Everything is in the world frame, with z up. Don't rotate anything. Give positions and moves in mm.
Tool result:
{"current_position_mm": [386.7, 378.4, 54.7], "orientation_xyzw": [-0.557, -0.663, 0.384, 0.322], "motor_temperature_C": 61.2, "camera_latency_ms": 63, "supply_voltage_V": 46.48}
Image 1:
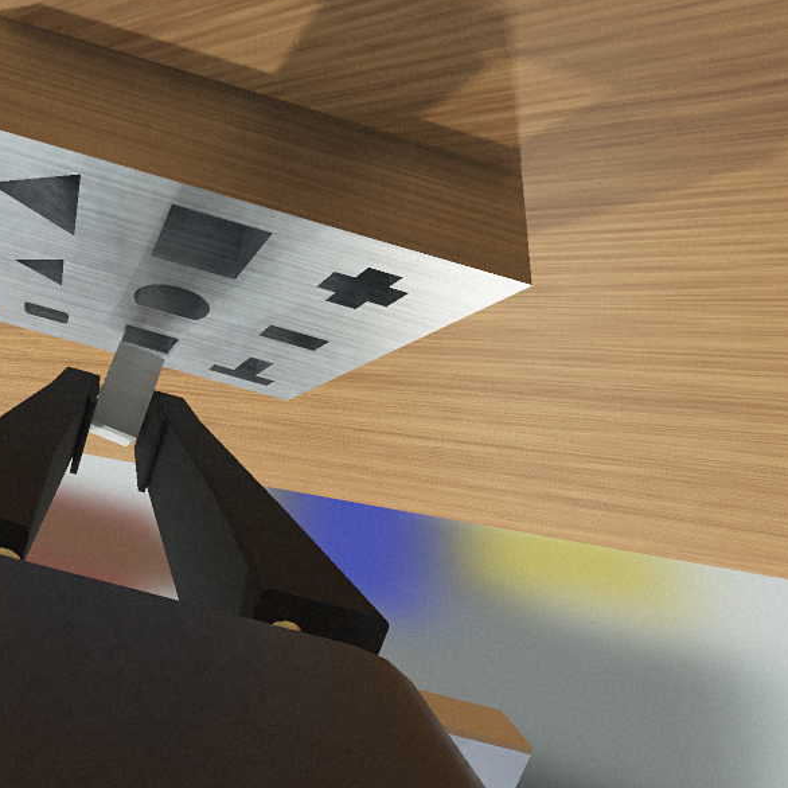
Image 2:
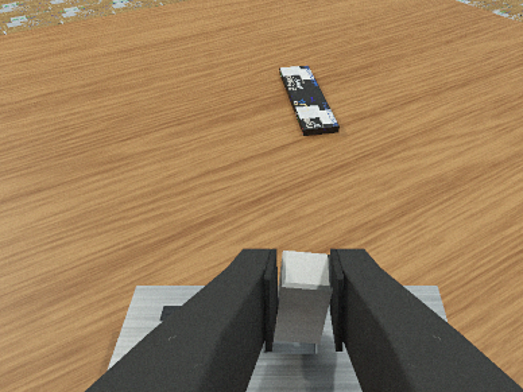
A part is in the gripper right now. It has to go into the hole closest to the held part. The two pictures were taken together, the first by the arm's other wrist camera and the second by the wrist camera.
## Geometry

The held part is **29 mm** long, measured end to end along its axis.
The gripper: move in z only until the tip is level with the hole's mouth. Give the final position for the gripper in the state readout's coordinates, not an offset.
[386.7, 378.4, 47.9]
